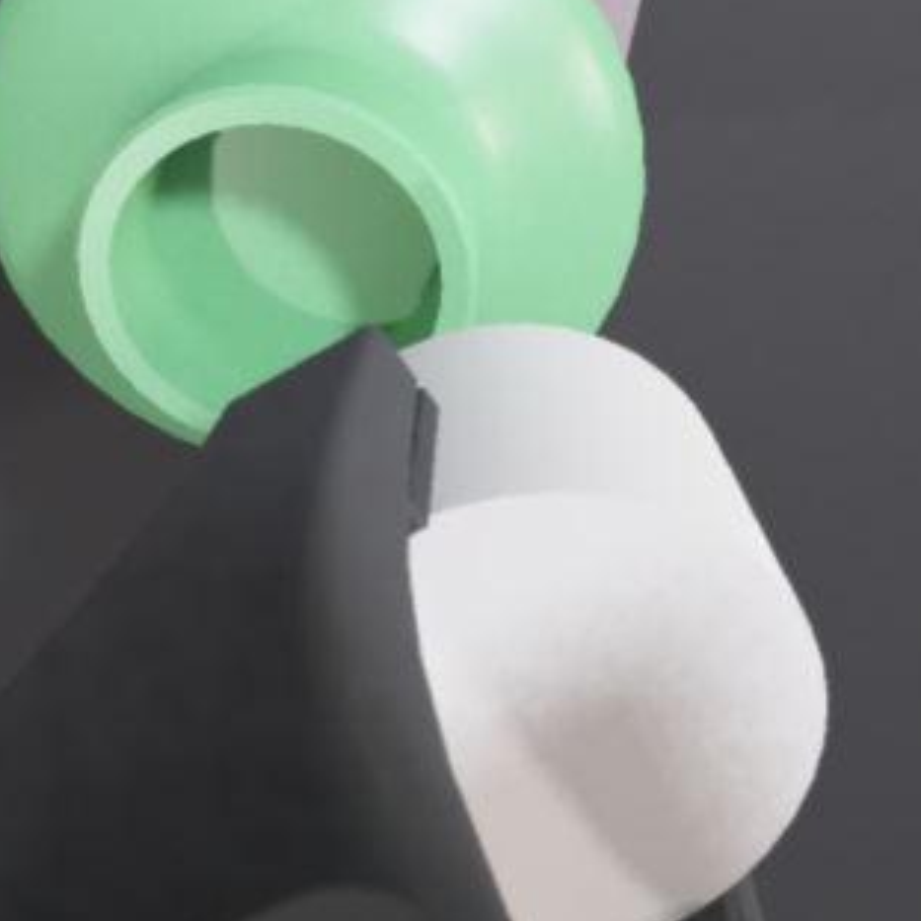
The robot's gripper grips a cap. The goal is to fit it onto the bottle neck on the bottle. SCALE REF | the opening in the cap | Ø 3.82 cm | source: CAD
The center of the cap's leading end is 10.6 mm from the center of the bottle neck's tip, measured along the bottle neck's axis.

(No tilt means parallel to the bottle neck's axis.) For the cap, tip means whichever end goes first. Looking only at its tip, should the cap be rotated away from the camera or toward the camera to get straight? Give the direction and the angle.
Toward the camera, 3°
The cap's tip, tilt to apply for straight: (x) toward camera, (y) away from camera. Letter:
x
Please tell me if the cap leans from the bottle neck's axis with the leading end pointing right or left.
left
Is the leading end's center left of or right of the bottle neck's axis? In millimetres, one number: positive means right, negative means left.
+24
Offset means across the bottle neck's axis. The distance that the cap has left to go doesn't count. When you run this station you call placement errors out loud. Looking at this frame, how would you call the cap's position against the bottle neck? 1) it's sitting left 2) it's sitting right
2
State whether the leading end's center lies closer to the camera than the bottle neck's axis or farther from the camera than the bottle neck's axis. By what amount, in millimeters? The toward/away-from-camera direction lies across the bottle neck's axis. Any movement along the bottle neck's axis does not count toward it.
farther, 17 mm
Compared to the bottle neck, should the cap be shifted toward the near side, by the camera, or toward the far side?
Toward the near side, 17 mm.
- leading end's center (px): (508,529)
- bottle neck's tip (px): (278,283)
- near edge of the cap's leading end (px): (545,324)
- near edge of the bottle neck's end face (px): (294,97)
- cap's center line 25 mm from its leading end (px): (534,714)
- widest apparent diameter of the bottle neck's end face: 394 px
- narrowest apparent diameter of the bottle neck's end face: 349 px
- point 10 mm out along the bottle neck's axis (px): (259,328)
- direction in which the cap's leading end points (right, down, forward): [-0.14, -0.37, 0.92]
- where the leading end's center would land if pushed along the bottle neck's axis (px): (505,469)
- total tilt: 4°
